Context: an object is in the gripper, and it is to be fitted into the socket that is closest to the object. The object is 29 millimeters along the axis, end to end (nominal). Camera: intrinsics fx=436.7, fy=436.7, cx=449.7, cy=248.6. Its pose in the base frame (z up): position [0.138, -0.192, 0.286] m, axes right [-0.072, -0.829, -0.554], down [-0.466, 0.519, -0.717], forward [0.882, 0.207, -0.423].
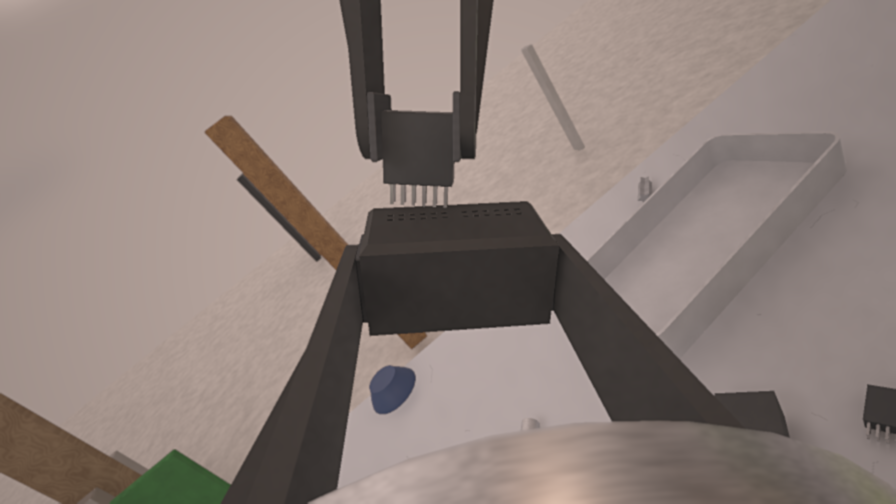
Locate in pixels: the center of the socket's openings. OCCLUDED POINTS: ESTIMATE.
[417, 216]

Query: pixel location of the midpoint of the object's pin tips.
[419, 204]

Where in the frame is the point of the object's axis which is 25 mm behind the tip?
[419, 125]

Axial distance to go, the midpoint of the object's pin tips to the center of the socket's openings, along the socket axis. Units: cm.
0.2 cm

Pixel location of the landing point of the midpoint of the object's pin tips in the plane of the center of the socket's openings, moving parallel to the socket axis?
[419, 210]

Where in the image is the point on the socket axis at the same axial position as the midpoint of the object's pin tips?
[417, 209]

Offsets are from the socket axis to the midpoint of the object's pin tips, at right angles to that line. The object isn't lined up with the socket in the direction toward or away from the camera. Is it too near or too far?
Too far

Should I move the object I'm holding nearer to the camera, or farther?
I should move it nearer.

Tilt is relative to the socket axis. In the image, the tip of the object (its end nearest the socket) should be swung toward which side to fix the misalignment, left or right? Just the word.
right

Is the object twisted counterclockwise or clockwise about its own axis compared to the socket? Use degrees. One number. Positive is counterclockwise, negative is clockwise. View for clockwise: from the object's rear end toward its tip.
-10

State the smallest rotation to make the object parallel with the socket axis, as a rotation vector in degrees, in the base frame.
[-3, -6, -4]

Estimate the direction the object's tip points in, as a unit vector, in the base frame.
[-0.13, 0.58, -0.80]

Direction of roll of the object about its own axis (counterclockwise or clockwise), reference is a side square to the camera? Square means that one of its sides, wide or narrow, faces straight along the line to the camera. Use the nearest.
clockwise

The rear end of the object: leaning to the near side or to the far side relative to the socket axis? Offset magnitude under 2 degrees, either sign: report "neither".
far side

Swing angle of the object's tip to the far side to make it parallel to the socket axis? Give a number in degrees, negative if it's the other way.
7

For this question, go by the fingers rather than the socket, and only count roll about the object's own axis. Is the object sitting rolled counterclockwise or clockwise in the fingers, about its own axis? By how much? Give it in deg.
0 degrees
